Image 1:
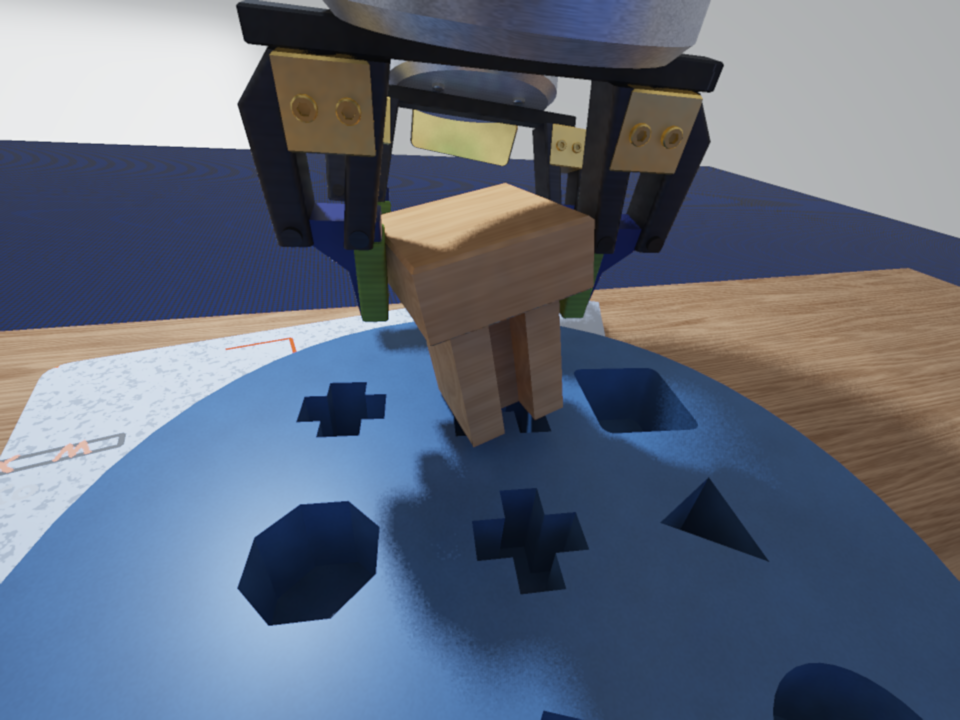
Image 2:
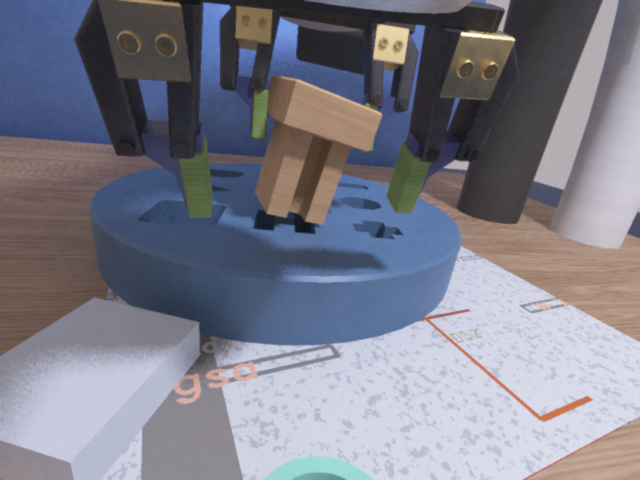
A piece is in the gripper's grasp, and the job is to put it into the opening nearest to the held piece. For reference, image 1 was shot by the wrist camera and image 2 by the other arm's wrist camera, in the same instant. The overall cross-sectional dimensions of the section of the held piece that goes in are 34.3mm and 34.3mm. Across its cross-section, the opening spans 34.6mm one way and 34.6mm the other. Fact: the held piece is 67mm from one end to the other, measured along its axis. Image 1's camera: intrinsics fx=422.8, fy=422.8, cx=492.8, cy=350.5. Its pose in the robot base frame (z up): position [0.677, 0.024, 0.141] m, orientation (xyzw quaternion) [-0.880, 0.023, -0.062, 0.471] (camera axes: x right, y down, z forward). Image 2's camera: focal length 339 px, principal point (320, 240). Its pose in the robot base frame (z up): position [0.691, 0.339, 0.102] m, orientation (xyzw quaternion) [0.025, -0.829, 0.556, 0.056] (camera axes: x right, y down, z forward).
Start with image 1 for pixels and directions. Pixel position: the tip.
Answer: (497, 397)

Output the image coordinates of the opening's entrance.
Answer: (496, 401)

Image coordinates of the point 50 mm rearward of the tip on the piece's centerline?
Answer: (478, 273)

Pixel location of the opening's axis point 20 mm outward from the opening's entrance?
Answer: (501, 359)

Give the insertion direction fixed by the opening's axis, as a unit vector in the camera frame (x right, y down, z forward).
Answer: [-0.09, 0.83, 0.55]

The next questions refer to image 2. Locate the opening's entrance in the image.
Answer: (284, 221)

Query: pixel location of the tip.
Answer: (287, 208)

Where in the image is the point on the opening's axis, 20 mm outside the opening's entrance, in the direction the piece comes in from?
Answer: (287, 188)

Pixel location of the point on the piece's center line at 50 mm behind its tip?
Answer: (314, 125)

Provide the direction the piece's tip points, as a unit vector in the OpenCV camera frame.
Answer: [-0.33, 0.88, 0.34]

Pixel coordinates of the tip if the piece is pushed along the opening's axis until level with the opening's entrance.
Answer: (286, 218)

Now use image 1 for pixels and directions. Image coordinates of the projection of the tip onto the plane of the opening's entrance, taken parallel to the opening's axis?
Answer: (496, 411)

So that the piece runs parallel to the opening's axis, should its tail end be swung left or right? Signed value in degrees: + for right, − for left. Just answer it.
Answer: 12

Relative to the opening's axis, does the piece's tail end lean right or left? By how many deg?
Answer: Left, 12°

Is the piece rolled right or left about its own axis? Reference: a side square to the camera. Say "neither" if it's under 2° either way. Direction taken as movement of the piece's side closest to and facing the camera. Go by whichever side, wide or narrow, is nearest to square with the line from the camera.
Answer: Right

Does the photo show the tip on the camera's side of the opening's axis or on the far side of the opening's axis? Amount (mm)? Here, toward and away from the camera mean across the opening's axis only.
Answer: Camera's side, 5.4 mm

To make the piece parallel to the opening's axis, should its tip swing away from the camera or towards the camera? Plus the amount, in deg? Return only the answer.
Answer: Towards, 3°

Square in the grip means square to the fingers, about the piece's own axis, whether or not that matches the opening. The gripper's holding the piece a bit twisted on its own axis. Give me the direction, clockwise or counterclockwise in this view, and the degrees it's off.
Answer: Counterclockwise, 15°

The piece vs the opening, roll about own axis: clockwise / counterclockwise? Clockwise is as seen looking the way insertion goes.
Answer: Counterclockwise

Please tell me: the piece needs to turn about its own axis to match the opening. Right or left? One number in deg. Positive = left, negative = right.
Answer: 17

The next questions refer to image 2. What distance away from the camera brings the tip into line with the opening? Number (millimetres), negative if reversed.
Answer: -5.3

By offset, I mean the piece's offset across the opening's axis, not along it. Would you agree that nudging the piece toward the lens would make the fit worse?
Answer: No

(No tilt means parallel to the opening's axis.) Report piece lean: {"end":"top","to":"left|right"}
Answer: {"end":"top","to":"right"}

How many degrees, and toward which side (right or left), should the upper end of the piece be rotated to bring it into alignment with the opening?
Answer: 12° to the left
